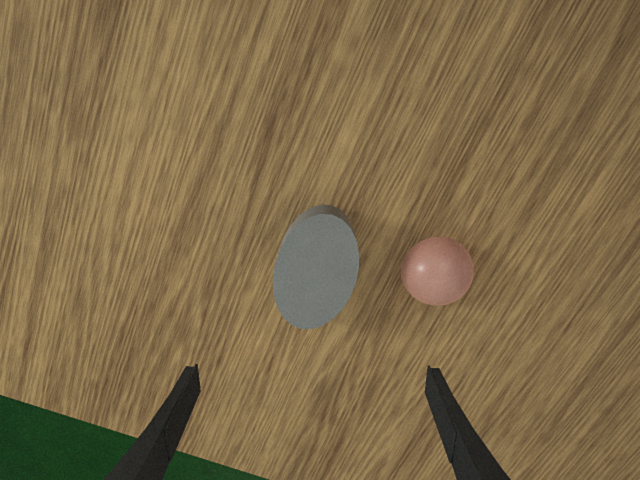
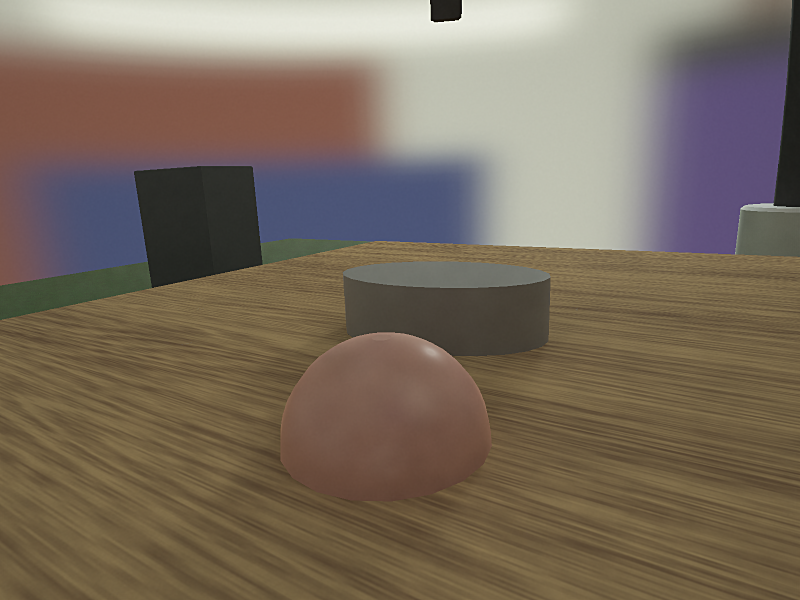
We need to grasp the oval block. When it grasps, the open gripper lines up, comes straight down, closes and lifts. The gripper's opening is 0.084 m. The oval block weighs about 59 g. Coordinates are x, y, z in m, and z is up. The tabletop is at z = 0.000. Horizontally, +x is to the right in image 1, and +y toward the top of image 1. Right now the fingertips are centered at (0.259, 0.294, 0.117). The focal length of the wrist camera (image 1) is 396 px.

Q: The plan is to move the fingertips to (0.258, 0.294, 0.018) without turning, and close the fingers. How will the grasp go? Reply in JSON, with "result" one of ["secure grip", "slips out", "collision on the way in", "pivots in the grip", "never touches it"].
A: {"result": "secure grip"}
